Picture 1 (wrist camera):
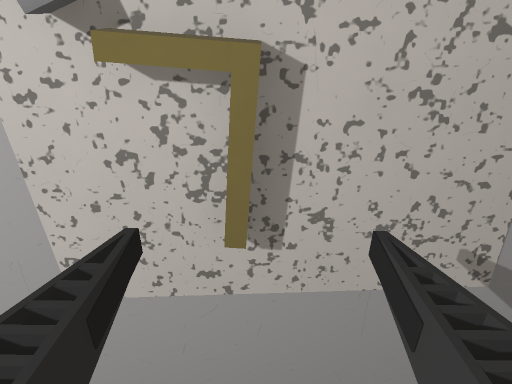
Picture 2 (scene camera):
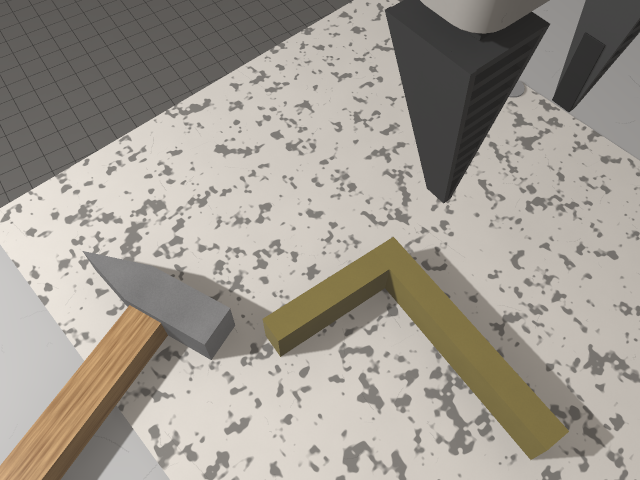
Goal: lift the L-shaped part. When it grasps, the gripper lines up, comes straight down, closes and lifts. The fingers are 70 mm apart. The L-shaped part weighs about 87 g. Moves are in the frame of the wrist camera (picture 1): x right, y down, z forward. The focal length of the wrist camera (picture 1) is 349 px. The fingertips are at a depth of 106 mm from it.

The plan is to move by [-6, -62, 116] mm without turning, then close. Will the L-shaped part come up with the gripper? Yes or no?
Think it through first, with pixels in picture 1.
Open fingertips: [191, 118] and [301, 119]
Their height above the table: 23 mm
Way in: clear.
The fingers overlap it by 3 mm from their tips.
Width at the pads: 16 mm
Once gripped, the pads press on it head-on.
Weight: about 87 g
Center of mass: [217, 119], 17 mm horizontally from the middle of where it's gripped
The pads can hold that.
Answer: Yes
